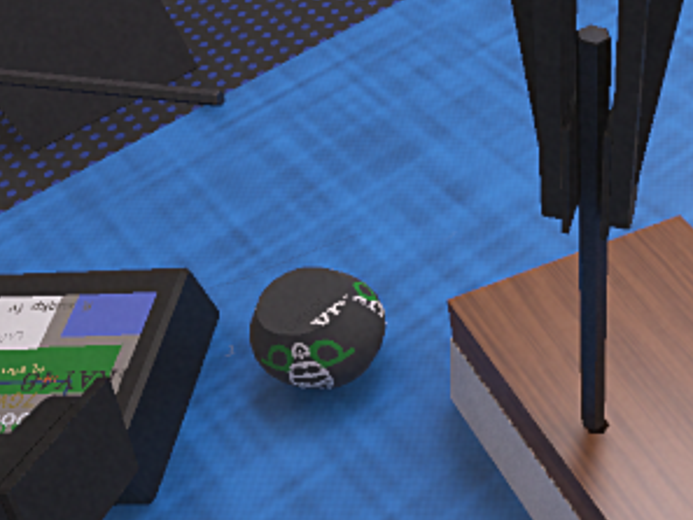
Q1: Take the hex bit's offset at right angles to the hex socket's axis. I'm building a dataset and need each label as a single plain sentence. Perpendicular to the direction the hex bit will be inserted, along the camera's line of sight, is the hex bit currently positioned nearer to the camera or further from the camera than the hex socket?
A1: It is positioned nearer to the camera.
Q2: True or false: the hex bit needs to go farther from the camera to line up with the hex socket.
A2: True
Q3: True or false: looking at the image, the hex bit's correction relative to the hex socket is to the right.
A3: True
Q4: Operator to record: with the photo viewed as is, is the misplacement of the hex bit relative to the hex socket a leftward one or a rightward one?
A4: Leftward
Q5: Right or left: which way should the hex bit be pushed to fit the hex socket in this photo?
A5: It should be pushed to the right.
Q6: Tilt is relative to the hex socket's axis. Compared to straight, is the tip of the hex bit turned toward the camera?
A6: No
